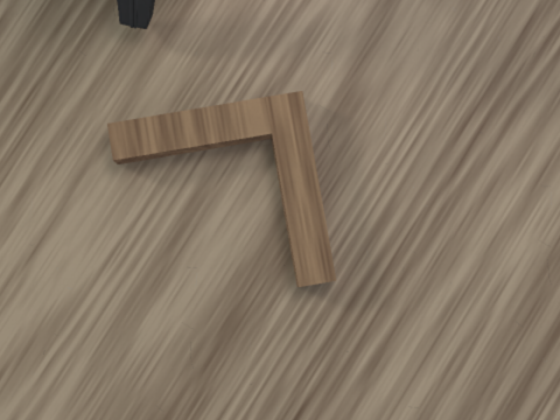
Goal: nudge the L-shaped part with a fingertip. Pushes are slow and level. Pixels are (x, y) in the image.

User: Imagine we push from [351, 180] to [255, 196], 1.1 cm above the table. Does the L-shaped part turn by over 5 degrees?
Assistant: Yes
